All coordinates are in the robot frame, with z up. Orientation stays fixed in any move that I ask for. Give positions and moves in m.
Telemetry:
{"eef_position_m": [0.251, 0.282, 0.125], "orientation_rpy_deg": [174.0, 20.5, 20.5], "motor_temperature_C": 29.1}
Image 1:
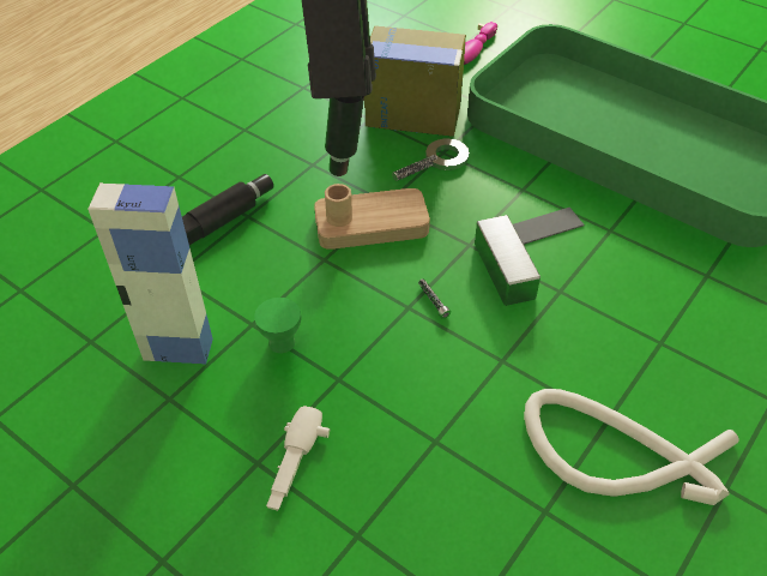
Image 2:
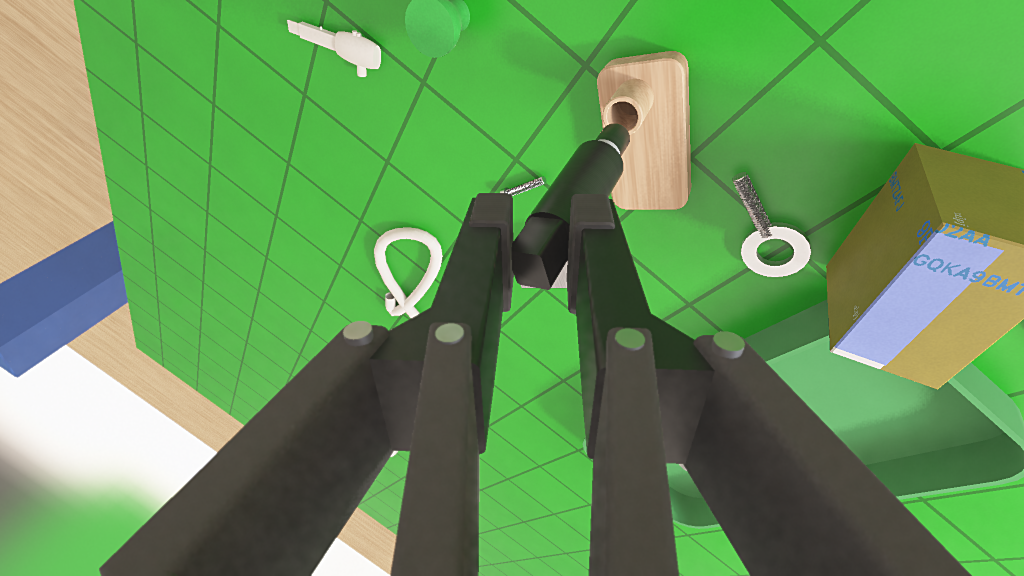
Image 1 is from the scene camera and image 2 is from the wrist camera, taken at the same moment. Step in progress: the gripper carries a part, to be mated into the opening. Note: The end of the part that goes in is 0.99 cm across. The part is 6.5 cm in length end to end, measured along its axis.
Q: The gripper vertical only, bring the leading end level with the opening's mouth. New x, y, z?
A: [0.251, 0.282, 0.111]
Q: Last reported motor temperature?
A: 29.1 C
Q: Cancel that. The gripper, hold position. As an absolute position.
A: [0.251, 0.282, 0.125]
